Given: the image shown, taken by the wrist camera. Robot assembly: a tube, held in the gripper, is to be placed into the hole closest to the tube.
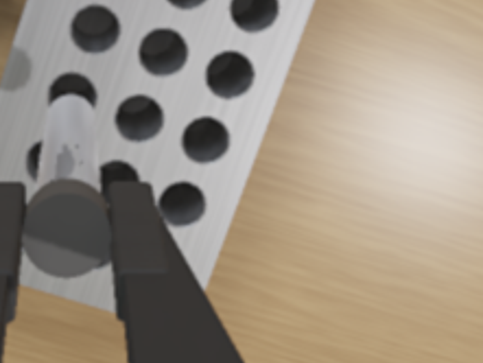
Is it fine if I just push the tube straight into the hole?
Yes. It's lined up and straight, so push it straight in.
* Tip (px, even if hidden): x=70, y=118
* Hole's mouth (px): x=72, y=96
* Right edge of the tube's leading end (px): x=92, y=117
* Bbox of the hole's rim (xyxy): [48, 73, 95, 120]
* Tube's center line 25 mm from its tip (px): x=69, y=142
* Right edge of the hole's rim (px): x=95, y=96
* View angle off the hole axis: 12°
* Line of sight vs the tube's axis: 13°
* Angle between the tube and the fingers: 6°
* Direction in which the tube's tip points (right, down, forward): [-0.07, -0.17, 0.98]
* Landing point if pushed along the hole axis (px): x=71, y=98
